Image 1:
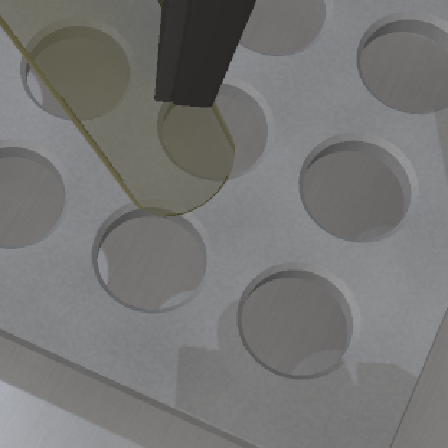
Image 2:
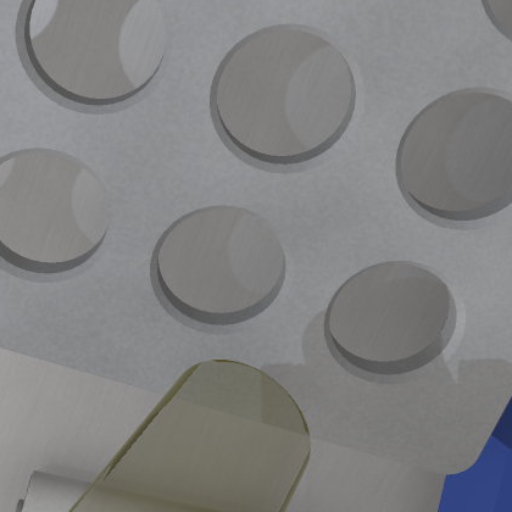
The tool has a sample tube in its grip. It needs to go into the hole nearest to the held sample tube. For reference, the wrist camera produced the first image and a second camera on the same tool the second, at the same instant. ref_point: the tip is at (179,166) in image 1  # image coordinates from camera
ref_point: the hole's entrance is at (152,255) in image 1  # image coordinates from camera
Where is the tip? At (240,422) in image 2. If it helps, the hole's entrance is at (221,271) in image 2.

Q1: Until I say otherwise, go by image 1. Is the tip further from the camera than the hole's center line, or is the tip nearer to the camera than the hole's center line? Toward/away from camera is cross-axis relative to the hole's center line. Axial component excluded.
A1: nearer

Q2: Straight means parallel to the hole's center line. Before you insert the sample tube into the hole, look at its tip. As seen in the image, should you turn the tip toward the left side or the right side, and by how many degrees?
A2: The left side, 25 degrees

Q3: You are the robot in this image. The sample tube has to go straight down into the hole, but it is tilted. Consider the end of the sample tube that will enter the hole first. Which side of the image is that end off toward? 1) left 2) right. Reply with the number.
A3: 2

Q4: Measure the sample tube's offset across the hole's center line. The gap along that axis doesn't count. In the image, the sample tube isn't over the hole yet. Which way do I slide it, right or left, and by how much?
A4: Left, 1.3 mm

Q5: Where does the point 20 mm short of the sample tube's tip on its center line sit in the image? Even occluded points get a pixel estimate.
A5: (133,91)

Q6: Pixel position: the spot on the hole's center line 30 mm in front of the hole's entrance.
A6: (168,180)

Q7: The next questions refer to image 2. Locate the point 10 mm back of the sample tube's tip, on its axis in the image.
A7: (206,475)

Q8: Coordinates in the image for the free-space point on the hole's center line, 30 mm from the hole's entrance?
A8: (228,381)

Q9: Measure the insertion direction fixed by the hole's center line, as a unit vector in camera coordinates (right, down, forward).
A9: [0.02, -0.32, 0.95]

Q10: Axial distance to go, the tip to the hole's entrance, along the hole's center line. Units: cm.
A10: 3.68 cm

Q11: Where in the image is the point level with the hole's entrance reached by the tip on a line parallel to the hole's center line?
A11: (228,277)

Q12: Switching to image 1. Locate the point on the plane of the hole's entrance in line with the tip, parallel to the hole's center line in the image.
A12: (158,260)

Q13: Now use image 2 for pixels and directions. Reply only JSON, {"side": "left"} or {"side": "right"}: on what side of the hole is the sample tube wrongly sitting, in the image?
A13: {"side": "right"}

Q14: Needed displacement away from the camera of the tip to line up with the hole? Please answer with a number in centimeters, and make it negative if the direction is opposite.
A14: -0.11

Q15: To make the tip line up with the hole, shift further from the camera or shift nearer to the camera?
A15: nearer
